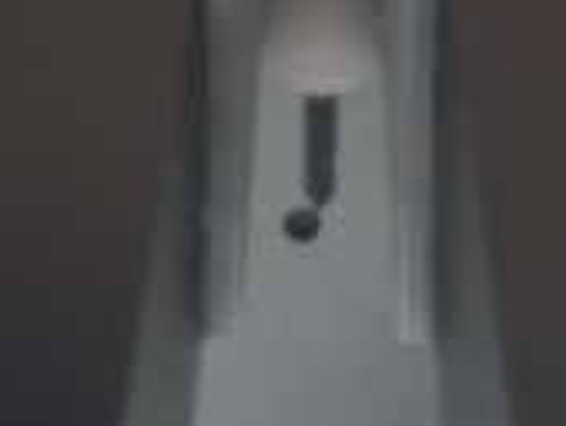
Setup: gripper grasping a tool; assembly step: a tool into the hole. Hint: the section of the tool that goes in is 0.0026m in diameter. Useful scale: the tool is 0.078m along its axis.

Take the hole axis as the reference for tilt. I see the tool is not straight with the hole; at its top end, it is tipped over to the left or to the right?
It is tipped to the right.
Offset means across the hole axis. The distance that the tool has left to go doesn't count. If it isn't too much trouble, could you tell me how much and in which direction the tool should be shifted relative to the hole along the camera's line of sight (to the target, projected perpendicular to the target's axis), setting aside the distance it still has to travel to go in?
3.7 mm away from the camera
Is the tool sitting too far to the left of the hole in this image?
No
